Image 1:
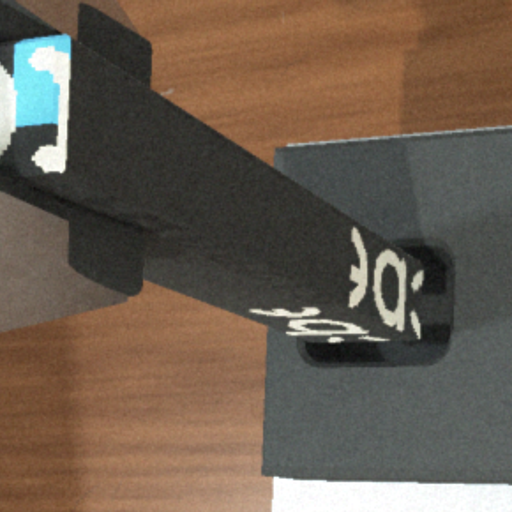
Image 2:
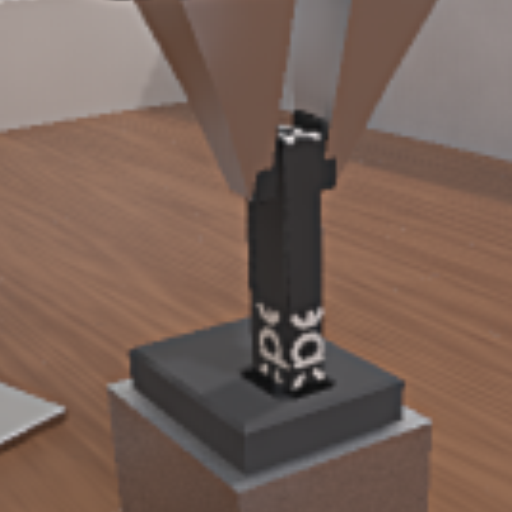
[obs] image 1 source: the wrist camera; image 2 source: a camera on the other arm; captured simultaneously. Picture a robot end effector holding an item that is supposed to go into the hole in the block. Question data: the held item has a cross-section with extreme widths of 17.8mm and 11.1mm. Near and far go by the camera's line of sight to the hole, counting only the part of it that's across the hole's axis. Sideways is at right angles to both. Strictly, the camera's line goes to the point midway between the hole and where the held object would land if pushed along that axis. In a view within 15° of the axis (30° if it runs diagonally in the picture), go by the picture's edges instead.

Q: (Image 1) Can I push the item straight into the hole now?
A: Yes. It's lined up and straight, so push it straight in.
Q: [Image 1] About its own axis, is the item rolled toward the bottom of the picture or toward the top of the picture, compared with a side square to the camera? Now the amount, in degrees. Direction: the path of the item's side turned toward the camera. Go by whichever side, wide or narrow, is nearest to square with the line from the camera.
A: Up, 25°
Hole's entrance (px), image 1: x=374, y=303
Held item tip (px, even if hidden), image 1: x=367, y=304
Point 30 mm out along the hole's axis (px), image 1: x=247, y=240
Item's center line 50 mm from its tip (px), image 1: x=106, y=175
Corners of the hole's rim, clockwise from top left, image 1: x=305, y=250, x=450, y=242, x=446, y=359, x=300, y=362
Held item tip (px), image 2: x=287, y=374
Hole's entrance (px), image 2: x=285, y=377
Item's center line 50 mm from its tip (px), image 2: x=282, y=189
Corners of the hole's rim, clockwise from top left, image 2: x=235, y=370, x=287, y=355, x=337, y=384, x=284, y=401
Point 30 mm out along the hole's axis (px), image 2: x=282, y=270
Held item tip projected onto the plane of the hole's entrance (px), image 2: x=287, y=377
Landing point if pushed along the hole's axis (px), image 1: x=370, y=305
